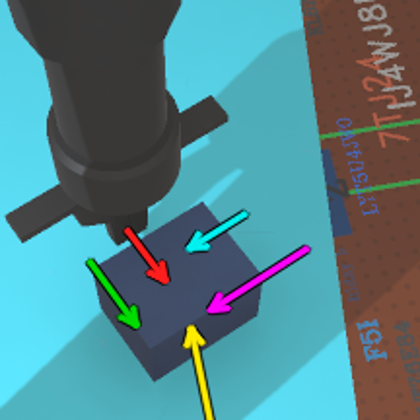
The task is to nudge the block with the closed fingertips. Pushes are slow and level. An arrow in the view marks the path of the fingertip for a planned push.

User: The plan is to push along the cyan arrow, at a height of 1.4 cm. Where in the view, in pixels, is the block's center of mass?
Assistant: (178, 293)

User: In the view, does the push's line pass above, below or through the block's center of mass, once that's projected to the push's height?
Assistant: Above it

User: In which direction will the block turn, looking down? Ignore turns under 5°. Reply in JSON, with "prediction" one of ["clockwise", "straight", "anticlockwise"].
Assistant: {"prediction": "anticlockwise"}
